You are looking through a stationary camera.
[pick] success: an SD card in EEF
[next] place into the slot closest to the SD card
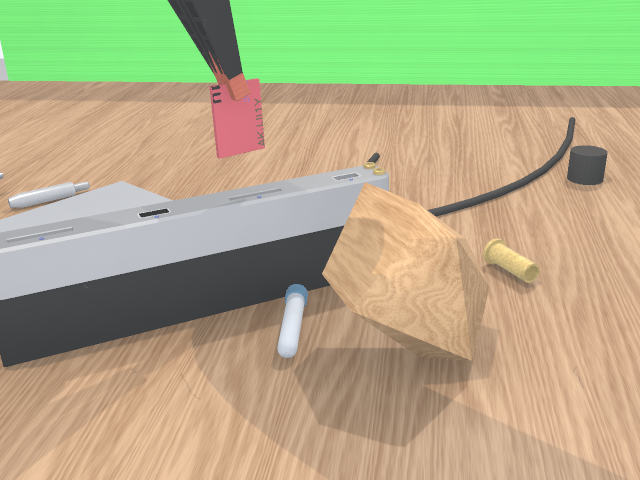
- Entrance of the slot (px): (255, 193)
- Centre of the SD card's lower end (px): (241, 153)
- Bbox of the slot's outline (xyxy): [228, 187, 282, 200]
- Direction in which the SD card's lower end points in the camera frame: [0.05, 0.92, 0.38]
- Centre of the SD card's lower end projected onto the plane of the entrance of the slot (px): (244, 194)
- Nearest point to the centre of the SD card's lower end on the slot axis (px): (252, 152)
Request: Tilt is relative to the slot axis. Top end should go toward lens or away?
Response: toward
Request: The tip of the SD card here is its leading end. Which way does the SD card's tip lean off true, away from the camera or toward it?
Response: Toward
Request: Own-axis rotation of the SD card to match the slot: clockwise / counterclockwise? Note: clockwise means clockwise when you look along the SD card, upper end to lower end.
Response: Clockwise
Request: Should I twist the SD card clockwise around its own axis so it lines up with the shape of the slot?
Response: Yes
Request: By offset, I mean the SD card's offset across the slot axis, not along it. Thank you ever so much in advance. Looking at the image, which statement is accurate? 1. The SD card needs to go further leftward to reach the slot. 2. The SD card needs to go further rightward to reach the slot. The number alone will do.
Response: 2
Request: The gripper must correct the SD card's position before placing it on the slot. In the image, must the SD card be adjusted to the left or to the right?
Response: To the right
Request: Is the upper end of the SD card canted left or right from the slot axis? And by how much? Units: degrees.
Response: 1 degree left
